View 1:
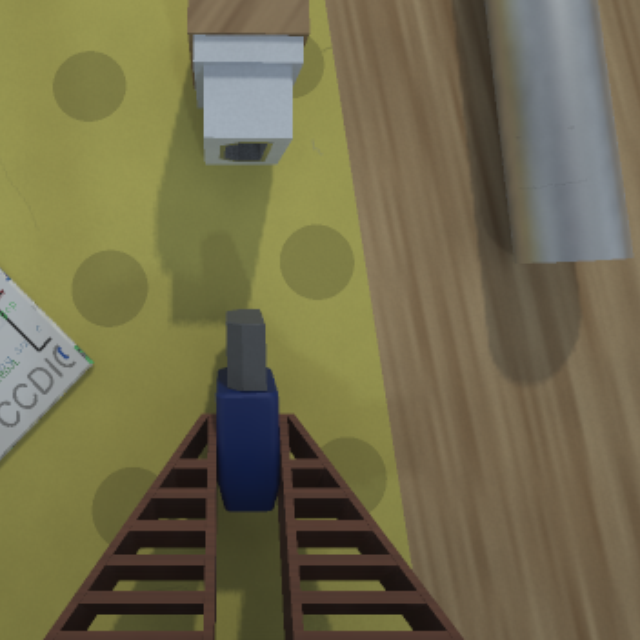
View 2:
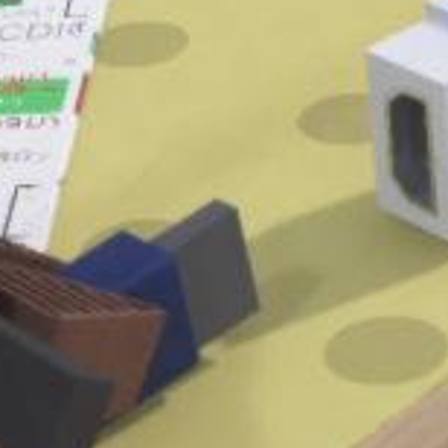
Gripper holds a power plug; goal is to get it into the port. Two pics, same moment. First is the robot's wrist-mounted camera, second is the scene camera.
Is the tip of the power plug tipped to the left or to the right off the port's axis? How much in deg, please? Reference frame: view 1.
Left, 1 degree
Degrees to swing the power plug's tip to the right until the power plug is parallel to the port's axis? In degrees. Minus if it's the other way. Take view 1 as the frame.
1
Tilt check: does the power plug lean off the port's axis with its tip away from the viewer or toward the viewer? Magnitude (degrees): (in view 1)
Toward, 6 degrees
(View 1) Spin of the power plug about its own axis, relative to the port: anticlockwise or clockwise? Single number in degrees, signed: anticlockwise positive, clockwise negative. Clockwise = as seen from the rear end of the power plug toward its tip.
2
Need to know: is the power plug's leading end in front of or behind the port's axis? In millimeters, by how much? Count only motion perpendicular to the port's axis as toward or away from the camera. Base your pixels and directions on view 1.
Behind, 1.9 mm
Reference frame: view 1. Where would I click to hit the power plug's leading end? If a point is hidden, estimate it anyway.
(244, 315)
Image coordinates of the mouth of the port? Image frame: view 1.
(244, 152)
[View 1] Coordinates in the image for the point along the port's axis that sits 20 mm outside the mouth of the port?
(244, 243)
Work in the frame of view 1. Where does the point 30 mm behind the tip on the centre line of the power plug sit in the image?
(247, 456)
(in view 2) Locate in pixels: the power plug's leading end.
(232, 249)
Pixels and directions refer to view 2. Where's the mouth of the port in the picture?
(409, 147)
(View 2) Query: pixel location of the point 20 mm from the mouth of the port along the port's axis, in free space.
(311, 197)
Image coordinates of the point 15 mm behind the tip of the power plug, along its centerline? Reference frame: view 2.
(154, 301)
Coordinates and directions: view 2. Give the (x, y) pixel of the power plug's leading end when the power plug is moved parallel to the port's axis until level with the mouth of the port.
(410, 158)
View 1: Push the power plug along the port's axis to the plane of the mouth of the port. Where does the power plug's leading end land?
(243, 154)
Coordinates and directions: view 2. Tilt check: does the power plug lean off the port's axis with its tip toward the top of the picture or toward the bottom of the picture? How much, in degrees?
Up, 5 degrees
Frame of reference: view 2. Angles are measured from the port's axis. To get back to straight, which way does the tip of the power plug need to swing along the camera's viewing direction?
Away from the camera
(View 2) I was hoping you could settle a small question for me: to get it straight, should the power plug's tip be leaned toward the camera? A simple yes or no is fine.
No
